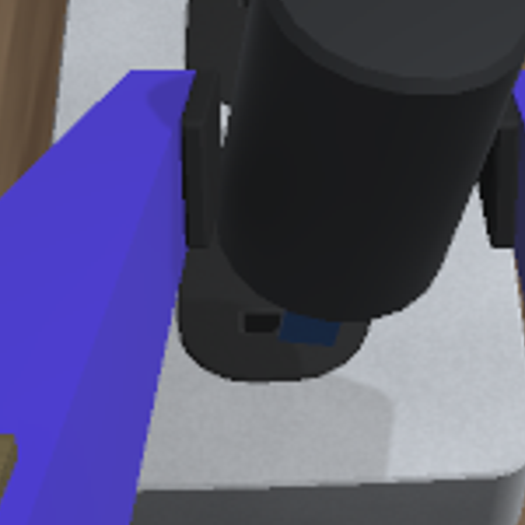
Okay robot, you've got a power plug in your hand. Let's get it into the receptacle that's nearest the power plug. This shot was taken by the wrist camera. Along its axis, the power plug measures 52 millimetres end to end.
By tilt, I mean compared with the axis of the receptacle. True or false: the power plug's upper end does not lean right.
false

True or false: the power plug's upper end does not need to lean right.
true

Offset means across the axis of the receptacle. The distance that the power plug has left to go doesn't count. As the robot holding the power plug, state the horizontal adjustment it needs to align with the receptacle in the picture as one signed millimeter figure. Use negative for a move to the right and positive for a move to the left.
+4.0 mm

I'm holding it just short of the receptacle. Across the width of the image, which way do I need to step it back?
To the left.

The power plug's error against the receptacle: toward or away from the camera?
Toward
